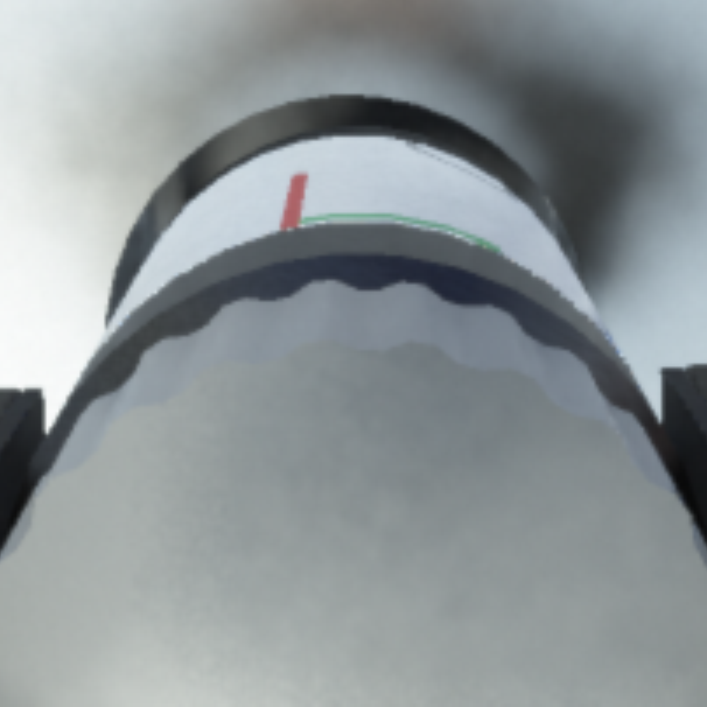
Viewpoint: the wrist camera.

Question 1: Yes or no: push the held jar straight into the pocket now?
Yes. It's lined up and straight, so push it straight in.
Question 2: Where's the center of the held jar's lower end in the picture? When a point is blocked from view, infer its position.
(356, 349)
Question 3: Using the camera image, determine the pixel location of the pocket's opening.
(348, 338)
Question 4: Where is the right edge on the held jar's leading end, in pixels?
(560, 351)
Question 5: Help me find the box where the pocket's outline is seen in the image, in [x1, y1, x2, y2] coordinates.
[105, 95, 590, 583]
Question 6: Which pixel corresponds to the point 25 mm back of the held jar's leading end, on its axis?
(356, 444)
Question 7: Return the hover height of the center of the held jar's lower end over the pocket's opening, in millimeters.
1.2
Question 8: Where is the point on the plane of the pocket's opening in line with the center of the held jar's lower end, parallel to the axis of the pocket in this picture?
(356, 346)
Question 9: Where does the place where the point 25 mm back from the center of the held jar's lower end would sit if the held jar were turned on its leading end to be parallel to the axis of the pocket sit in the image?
(356, 442)
